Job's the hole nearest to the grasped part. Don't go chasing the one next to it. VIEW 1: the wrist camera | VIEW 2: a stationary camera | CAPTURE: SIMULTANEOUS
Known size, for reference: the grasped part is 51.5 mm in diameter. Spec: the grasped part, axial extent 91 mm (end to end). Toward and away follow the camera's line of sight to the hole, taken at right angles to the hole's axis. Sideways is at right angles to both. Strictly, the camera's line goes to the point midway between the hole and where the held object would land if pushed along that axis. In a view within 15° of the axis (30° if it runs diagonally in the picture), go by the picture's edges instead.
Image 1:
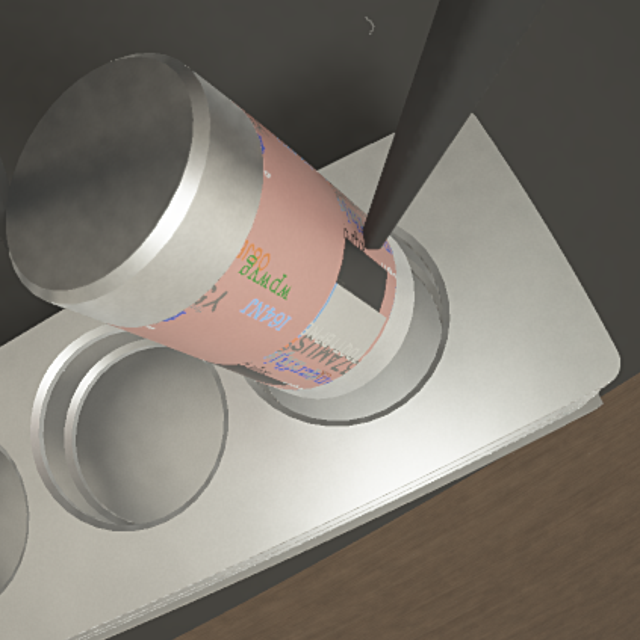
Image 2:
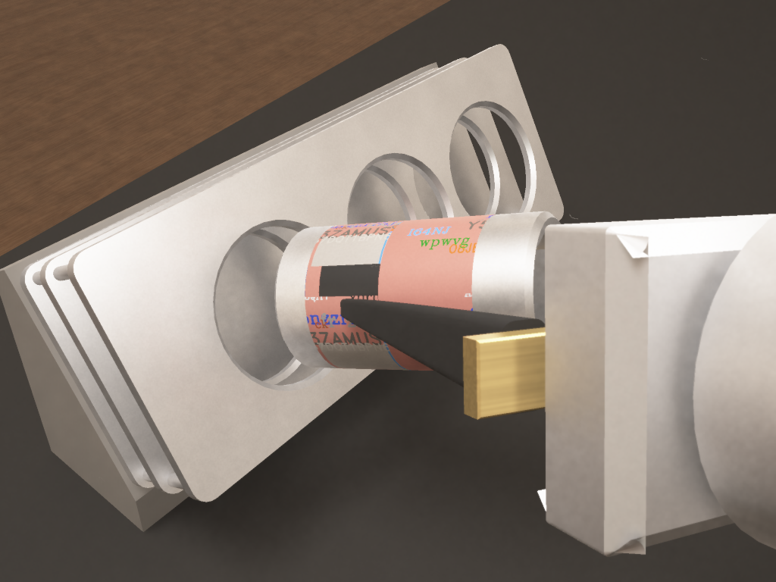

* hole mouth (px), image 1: [336, 314]
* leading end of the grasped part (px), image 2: [311, 297]
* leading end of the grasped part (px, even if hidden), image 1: [329, 307]
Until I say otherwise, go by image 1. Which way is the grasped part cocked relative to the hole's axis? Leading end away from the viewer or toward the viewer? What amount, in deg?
11 deg toward
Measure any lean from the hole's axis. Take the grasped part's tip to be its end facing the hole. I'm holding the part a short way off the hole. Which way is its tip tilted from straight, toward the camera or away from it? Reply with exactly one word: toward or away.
toward
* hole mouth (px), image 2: [288, 304]
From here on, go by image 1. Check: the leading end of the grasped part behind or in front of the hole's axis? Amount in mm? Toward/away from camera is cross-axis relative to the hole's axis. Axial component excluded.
1.6 mm in front
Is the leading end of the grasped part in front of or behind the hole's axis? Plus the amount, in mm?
1.6 mm in front
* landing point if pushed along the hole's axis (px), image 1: [335, 321]
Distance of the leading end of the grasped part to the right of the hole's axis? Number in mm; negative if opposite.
-1.0
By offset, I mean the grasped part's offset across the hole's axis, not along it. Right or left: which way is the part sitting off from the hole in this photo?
left
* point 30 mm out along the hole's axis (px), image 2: [338, 300]
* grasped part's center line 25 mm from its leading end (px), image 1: [281, 278]
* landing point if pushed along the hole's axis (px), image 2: [289, 299]
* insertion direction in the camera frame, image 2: [-0.67, 0.07, 0.74]
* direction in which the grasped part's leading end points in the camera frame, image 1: [0.61, 0.13, 0.78]
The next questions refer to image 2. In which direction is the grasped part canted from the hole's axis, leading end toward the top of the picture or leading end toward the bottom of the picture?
up
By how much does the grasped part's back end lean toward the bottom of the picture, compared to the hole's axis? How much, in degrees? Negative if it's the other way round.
4
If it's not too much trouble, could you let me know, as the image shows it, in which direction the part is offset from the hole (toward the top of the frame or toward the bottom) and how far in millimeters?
Toward the top of the frame, 1.9 mm
